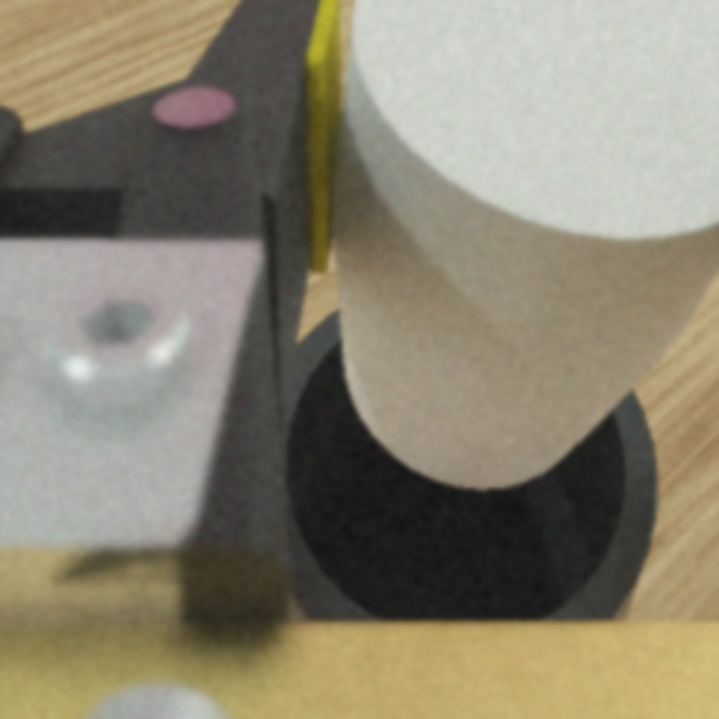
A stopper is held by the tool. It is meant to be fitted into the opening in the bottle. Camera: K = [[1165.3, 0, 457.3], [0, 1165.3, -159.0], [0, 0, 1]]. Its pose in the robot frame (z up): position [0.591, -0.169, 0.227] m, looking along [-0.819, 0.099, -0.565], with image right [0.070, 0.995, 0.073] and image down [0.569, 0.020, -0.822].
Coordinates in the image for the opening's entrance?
(456, 449)
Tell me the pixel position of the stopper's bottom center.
(469, 359)
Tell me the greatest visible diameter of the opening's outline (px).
347 px
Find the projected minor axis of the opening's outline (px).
333 px
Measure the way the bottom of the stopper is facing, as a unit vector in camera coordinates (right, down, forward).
[-0.19, 0.81, 0.56]
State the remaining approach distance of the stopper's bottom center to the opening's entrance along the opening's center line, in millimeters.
6.8 mm
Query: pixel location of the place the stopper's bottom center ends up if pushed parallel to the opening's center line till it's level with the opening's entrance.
(464, 400)
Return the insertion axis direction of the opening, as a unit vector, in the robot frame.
[0.00, 0.00, -1.00]
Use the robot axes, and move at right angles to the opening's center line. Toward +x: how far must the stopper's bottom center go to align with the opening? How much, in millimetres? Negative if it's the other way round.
4.5
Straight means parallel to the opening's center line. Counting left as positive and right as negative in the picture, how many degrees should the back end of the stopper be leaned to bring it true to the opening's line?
6.4°
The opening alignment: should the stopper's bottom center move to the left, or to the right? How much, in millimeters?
Left, 0.1 mm
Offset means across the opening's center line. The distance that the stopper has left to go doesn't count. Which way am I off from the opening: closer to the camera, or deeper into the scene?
Deeper into the scene.
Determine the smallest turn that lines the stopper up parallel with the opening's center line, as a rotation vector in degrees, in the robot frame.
[6, 0, 0]
